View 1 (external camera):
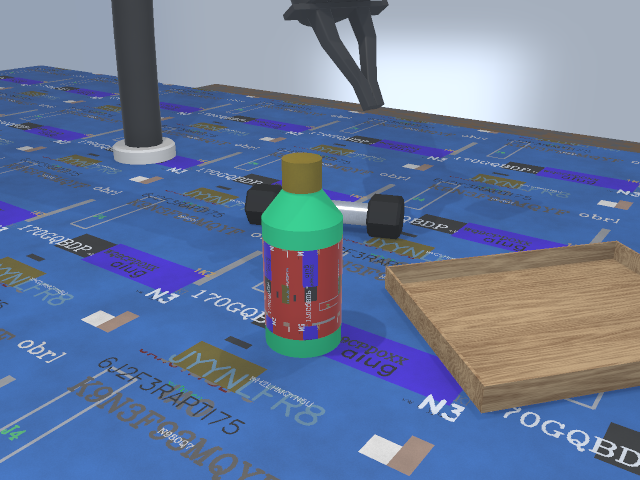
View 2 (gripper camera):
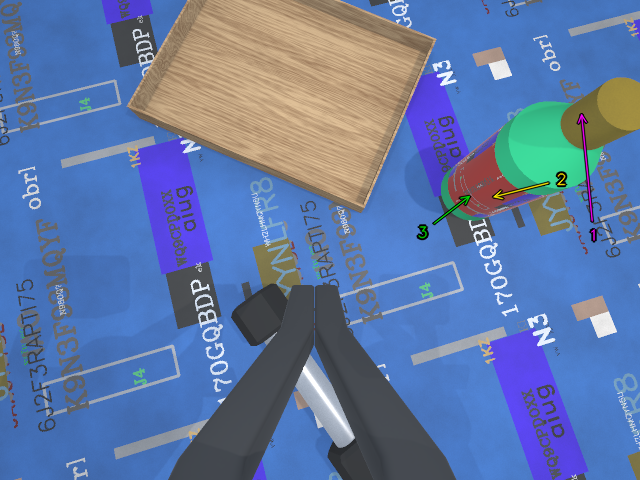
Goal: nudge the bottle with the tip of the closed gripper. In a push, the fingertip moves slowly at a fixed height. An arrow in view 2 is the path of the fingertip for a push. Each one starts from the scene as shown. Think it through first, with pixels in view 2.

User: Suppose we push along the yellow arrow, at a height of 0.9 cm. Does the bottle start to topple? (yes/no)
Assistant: Center of mass: (511, 168)
Path: (548, 183) to (494, 196)
The push is 0.9 cm up, and the edge of the base is 2.9 cm past the center of mass.
Tipping takes table friction over about 3.2, and most tables have less.
Answer: no

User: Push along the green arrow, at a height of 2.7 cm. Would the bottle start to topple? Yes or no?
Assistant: Center of mass: (511, 168)
Path: (433, 223) to (469, 196)
The push is 2.7 cm up, and the edge of the base is 2.9 cm past the center of mass.
Tipping takes table friction over about 1.1, and most tables have less.
Answer: No
